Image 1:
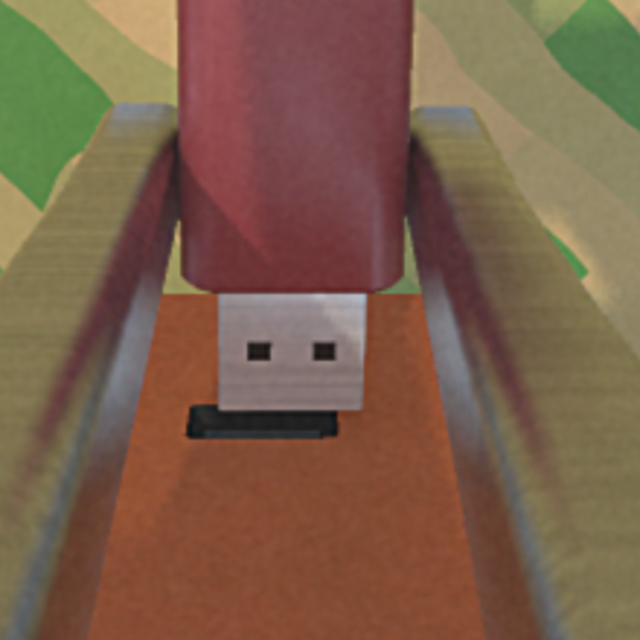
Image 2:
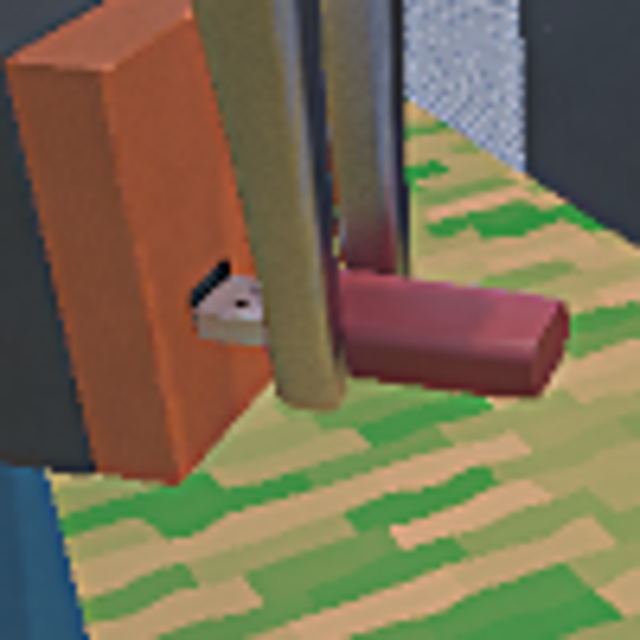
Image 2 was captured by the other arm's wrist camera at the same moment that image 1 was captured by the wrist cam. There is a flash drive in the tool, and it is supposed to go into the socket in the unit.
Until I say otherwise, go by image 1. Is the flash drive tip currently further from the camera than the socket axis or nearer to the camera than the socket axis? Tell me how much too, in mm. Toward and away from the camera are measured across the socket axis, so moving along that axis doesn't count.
further, 1 mm

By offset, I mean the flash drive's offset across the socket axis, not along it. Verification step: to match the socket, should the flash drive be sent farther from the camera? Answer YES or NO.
NO

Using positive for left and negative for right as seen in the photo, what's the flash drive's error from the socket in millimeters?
-2 mm

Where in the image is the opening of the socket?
[262, 421]

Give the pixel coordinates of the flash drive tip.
[291, 397]

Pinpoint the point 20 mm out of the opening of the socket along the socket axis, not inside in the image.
[264, 201]

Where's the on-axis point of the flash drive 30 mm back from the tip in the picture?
[295, 59]

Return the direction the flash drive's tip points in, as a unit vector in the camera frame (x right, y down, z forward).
[-0.03, 0.96, 0.27]

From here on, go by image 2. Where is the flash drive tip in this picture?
[213, 306]

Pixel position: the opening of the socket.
[210, 290]

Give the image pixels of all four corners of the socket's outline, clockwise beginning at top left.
[187, 292], [227, 255], [232, 287], [193, 326]

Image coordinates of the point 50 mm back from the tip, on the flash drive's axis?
[547, 349]

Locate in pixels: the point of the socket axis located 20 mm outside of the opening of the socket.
[339, 306]

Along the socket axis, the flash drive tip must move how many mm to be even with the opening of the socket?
1 mm

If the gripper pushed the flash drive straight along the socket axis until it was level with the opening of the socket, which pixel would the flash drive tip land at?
[204, 304]

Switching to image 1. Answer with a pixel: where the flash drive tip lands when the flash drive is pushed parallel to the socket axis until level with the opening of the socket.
[290, 412]
